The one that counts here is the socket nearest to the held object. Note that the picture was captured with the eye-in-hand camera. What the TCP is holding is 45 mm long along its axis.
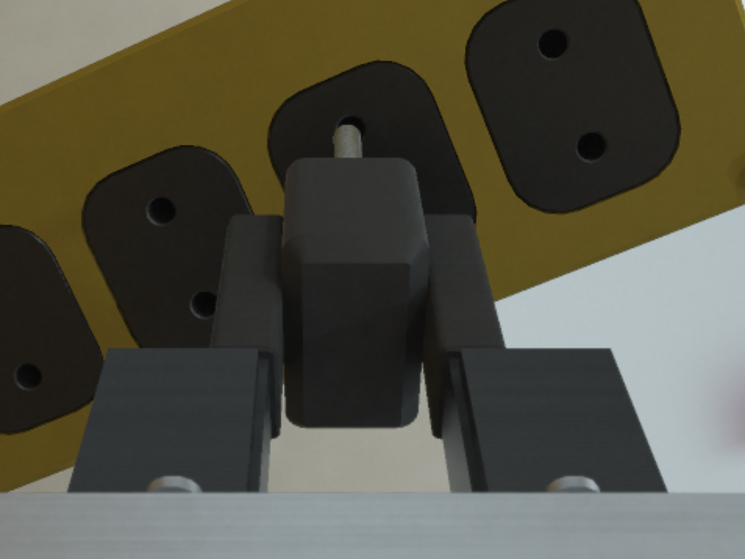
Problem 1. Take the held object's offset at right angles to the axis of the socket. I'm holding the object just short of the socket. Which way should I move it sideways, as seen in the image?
Right.

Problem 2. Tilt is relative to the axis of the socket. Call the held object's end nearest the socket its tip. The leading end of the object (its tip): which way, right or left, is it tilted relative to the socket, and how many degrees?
Left, 4°

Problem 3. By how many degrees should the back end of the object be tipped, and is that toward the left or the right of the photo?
4°, toward the left.

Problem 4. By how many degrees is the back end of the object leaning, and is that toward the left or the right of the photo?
4°, toward the right.

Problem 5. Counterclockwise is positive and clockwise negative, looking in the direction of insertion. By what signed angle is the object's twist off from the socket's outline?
-24°

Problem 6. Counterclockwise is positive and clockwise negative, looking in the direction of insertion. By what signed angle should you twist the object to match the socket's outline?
+24°

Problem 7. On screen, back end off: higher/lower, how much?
Lower, 21°
